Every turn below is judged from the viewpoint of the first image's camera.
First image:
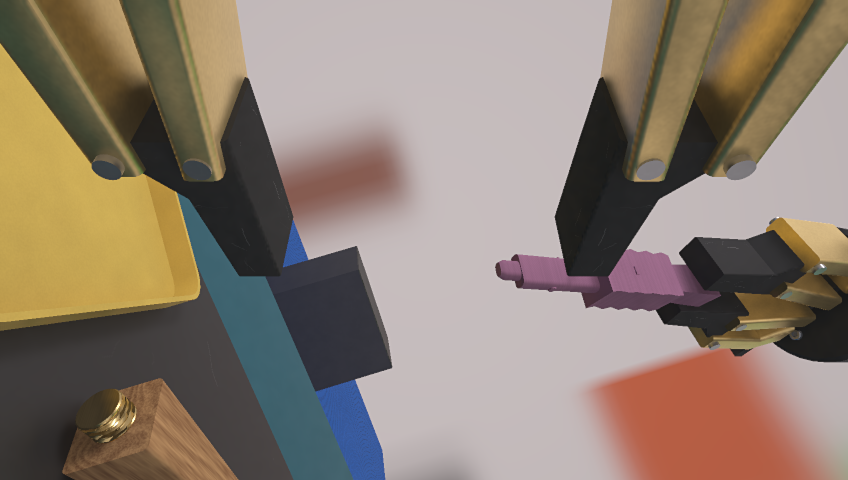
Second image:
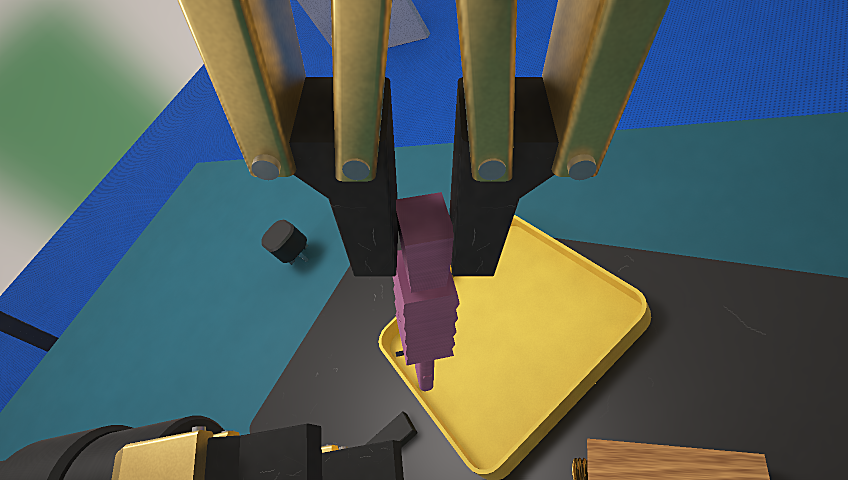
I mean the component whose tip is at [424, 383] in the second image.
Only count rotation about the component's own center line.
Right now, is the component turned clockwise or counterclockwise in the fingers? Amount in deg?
clockwise, 12°

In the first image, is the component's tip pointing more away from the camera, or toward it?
toward
